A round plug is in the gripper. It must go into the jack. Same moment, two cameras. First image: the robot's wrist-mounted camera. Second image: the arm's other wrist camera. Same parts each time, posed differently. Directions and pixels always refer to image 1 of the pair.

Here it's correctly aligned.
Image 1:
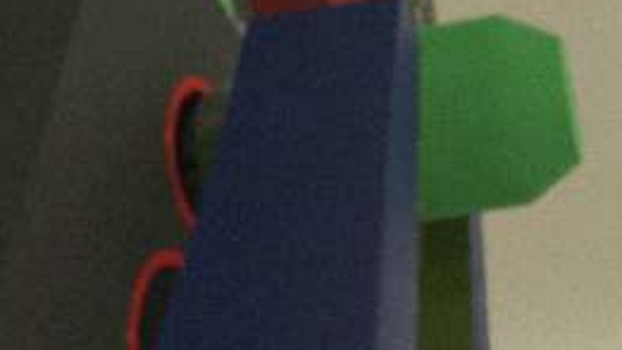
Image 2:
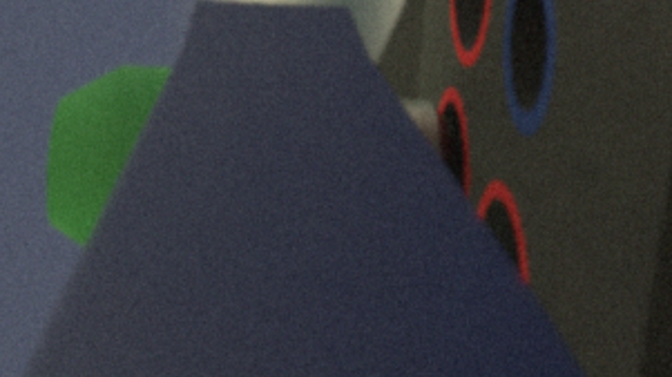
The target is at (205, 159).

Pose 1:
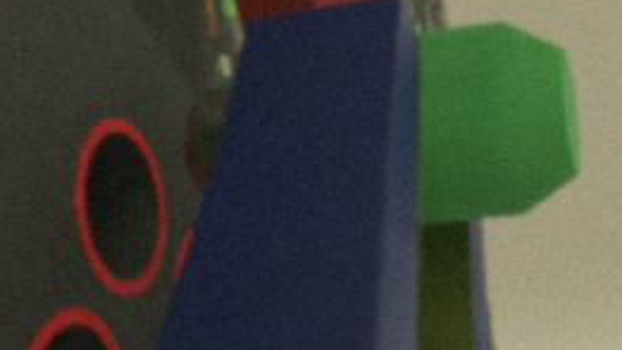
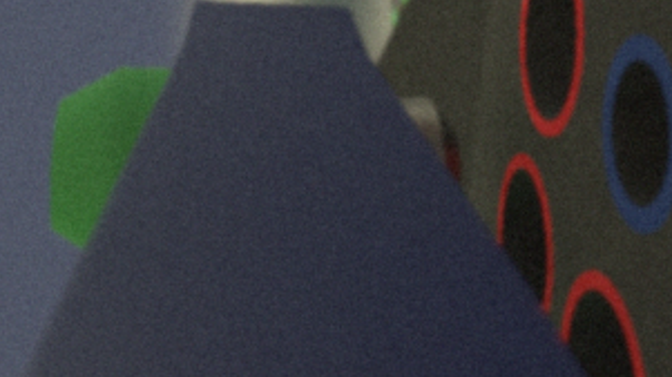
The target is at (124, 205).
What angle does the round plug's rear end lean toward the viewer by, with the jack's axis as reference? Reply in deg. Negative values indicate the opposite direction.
1.2

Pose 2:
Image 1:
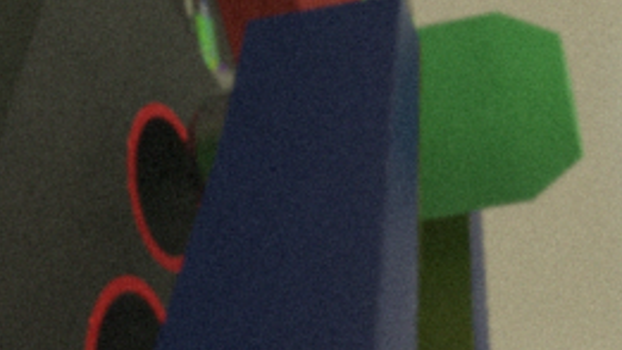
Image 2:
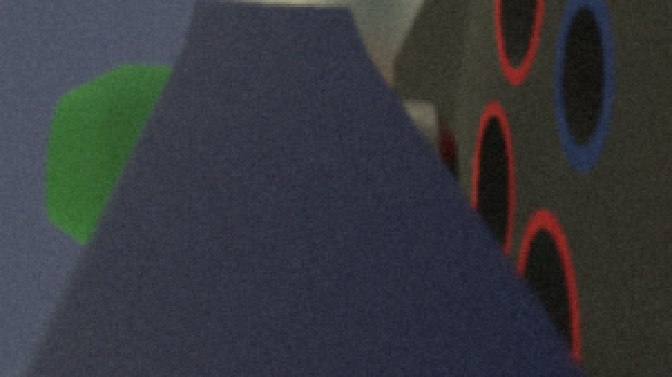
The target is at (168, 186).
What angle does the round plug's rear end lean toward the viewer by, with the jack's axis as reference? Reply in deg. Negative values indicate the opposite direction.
0.0

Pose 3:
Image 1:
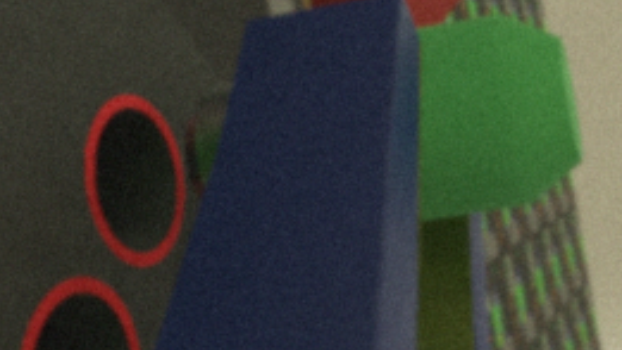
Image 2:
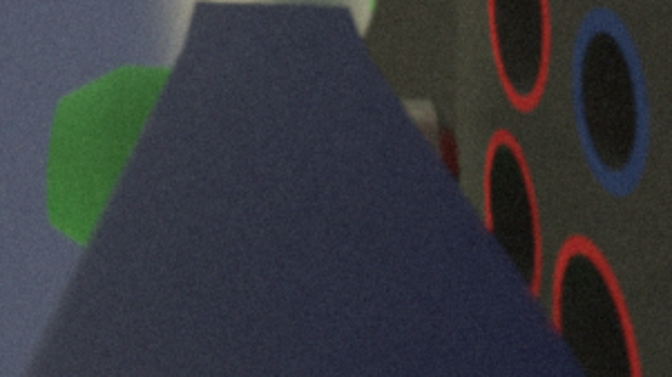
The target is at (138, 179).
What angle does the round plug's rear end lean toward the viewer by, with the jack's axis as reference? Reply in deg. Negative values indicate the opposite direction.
-6.0

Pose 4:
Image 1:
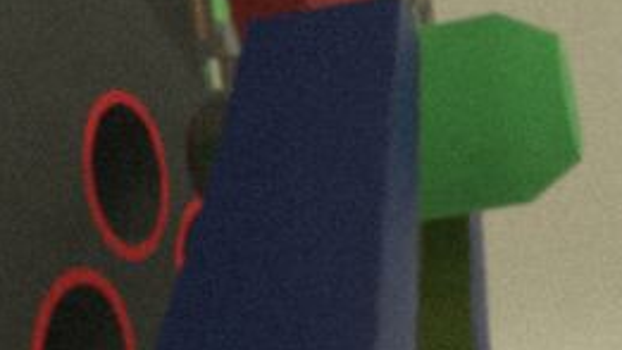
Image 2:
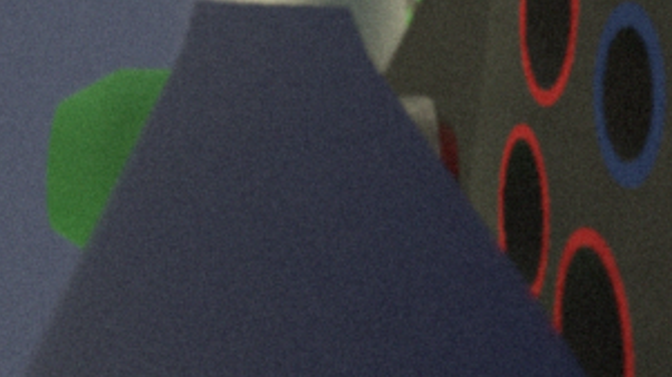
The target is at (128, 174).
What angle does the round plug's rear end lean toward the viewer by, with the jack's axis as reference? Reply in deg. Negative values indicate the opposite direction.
1.1
